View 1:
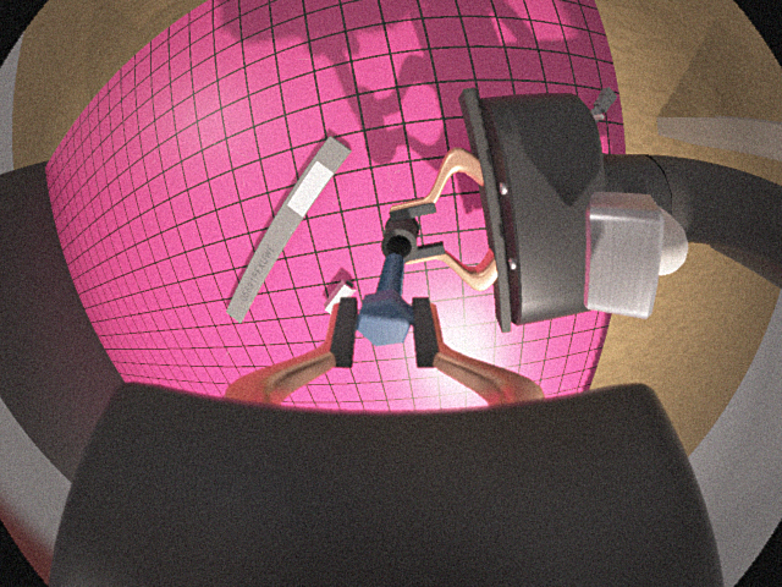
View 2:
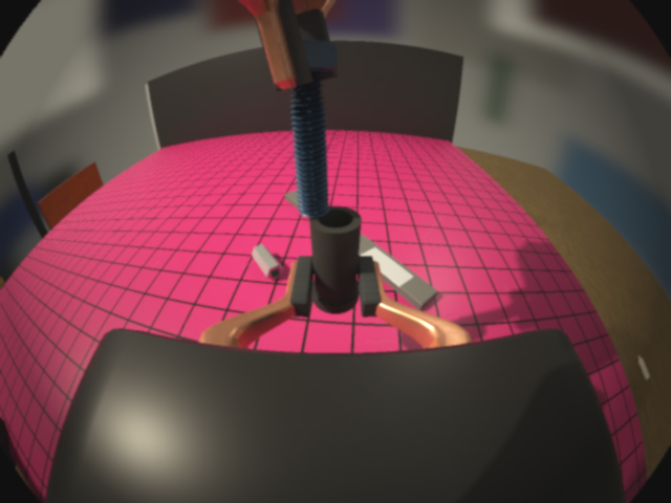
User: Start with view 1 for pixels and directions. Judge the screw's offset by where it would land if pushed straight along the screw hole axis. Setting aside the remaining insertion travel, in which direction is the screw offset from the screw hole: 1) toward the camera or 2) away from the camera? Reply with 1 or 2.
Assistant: 2
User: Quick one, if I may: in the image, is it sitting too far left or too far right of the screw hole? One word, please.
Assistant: left
